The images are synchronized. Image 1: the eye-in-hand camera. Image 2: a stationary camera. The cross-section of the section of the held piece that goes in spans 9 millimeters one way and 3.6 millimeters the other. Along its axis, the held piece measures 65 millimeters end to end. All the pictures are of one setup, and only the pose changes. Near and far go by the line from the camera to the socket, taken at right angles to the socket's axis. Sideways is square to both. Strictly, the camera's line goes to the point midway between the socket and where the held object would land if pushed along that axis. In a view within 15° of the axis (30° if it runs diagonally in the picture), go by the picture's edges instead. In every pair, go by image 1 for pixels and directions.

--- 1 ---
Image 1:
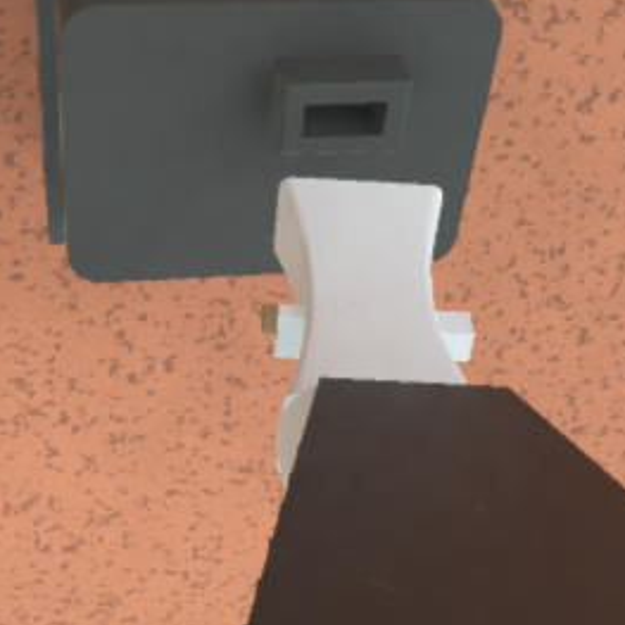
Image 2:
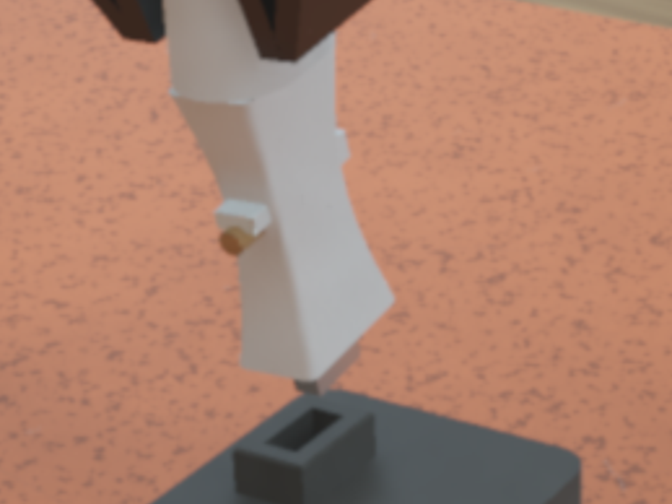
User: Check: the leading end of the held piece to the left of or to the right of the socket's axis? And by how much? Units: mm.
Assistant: 1.8 mm left
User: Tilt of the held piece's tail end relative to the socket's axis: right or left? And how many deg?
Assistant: 7° left
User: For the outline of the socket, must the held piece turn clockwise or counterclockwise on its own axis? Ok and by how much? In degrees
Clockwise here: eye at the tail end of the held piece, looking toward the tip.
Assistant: 0°
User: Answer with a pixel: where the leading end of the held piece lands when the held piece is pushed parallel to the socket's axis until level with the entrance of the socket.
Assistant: (338, 149)
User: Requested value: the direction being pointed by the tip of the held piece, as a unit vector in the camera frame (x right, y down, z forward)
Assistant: [0.00, -0.64, 0.77]

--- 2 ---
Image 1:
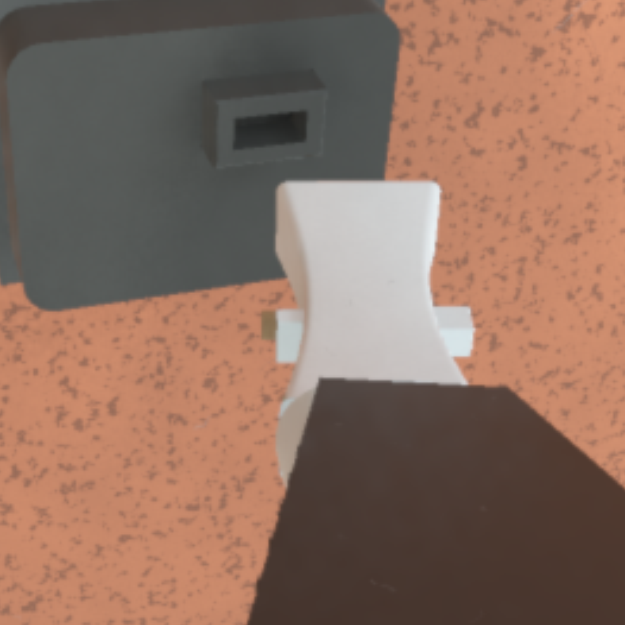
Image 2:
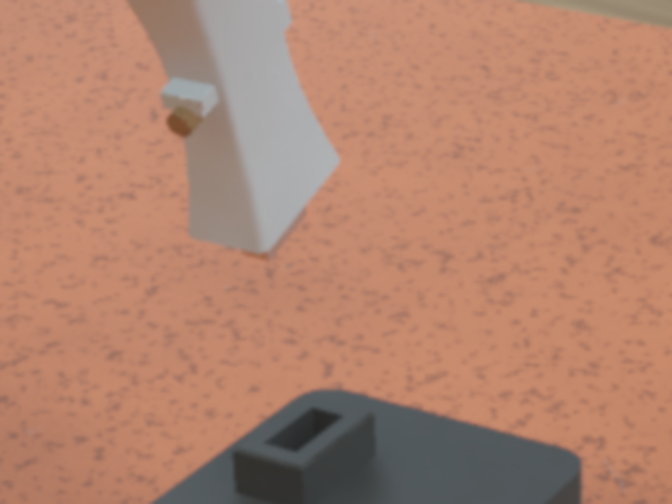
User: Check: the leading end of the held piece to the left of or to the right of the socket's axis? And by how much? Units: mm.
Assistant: 4.5 mm right
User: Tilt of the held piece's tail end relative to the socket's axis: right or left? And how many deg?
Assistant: 15° left
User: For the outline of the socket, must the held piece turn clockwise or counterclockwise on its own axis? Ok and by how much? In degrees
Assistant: 3° clockwise
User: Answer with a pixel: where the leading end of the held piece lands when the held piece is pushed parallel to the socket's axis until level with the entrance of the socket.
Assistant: (290, 98)
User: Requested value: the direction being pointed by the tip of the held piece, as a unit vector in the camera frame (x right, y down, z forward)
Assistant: [0.00, -0.64, 0.77]

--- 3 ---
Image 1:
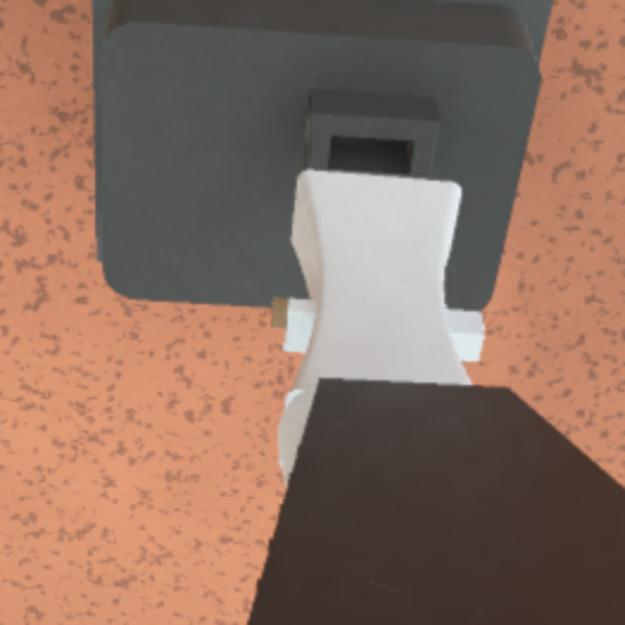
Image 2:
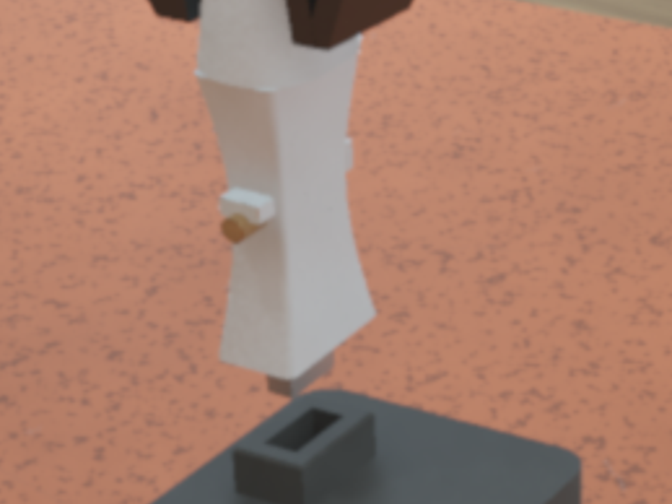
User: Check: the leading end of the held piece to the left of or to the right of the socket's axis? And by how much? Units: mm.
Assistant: 0.0 mm
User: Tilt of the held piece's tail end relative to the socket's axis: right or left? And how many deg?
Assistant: 2° left
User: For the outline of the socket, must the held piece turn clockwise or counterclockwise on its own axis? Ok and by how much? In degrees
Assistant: 0°
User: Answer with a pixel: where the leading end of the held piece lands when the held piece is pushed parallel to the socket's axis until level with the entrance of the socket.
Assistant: (370, 155)
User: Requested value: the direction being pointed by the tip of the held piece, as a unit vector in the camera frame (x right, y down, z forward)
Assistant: [0.05, -0.66, 0.75]

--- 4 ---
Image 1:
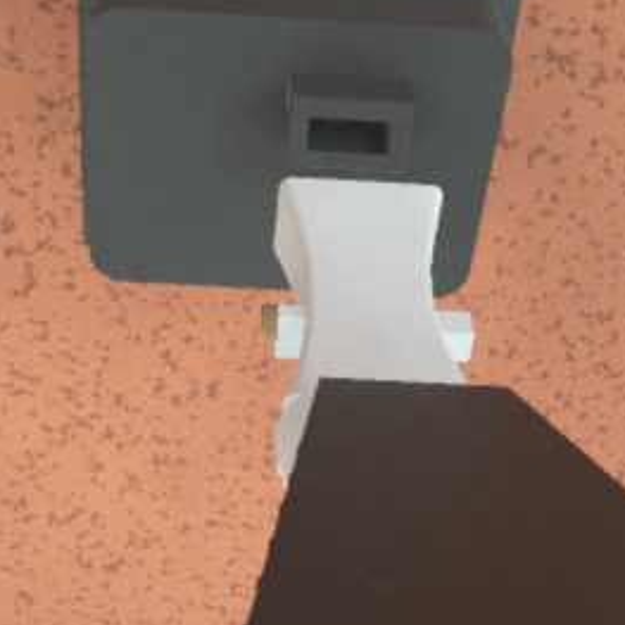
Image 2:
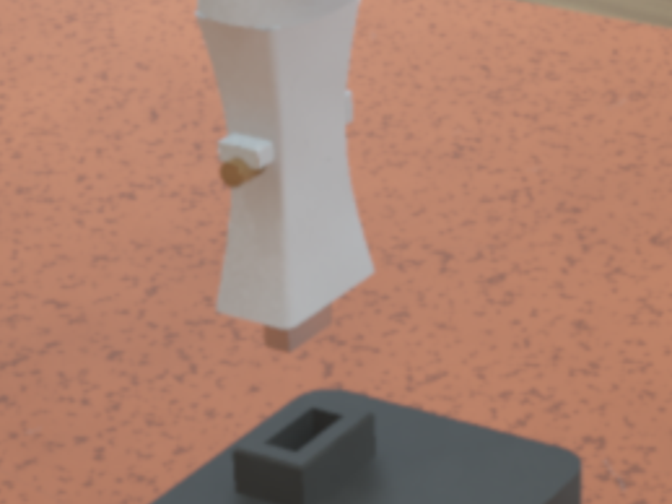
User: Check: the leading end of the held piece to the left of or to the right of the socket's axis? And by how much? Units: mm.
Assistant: 0.0 mm
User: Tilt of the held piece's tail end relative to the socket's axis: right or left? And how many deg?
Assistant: 0°
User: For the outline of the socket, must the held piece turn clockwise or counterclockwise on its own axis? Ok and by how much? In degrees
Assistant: 0°
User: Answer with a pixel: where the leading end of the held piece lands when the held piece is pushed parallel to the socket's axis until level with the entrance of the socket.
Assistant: (348, 136)
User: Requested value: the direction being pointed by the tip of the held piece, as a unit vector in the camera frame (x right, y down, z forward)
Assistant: [0.00, -0.64, 0.77]

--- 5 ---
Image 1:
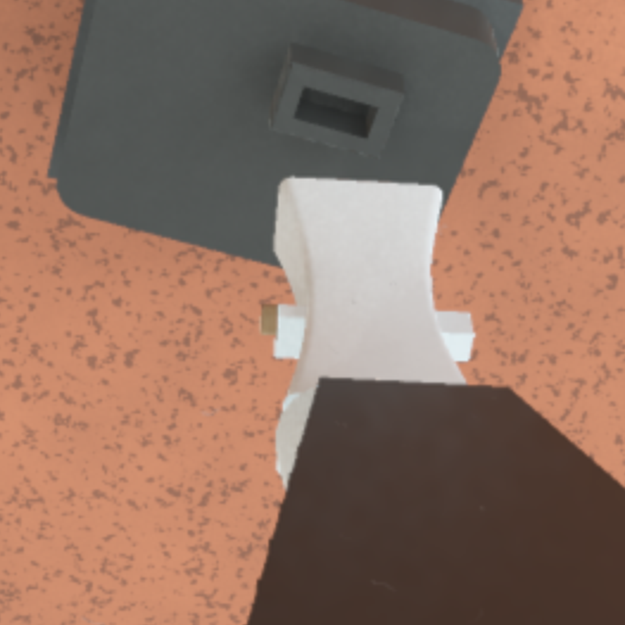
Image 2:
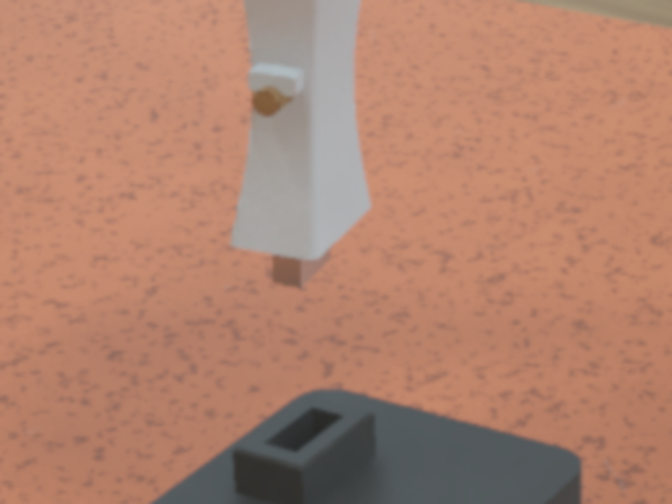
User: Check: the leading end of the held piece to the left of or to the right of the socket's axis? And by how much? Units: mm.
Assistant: 2.0 mm right
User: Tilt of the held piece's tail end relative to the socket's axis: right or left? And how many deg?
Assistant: 2° right
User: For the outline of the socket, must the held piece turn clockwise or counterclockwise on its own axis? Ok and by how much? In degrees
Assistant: 12° clockwise
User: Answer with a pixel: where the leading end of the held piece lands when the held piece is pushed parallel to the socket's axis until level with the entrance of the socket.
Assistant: (351, 113)
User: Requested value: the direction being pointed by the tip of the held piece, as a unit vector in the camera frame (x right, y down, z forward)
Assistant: [0.00, -0.64, 0.77]

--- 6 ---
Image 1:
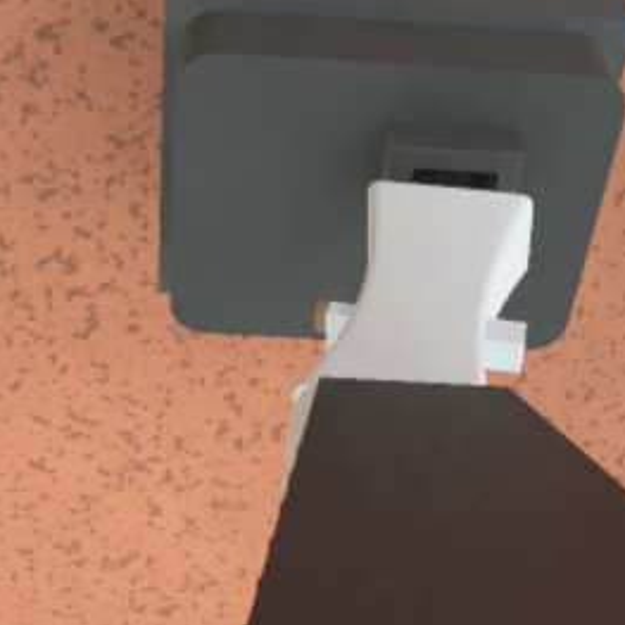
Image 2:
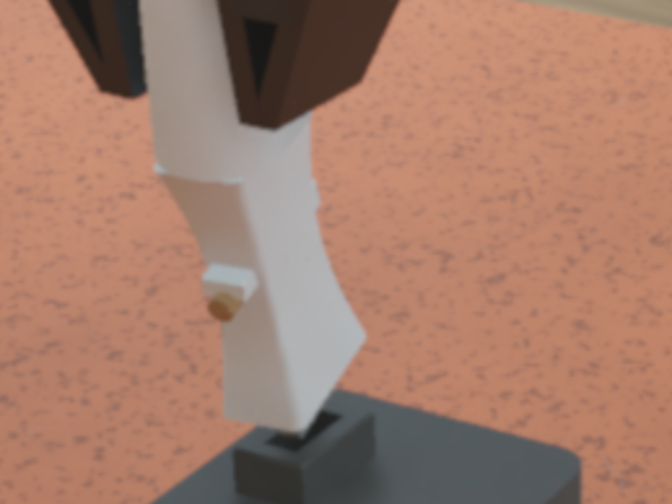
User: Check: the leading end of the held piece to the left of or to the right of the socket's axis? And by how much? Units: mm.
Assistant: 0.0 mm
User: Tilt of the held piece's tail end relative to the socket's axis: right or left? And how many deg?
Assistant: 14° left
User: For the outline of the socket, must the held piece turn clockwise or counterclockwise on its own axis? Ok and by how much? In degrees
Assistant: 7° clockwise
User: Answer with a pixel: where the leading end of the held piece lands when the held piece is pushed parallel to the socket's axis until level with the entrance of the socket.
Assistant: (453, 188)
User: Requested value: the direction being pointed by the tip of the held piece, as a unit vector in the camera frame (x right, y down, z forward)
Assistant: [0.25, -0.62, 0.74]
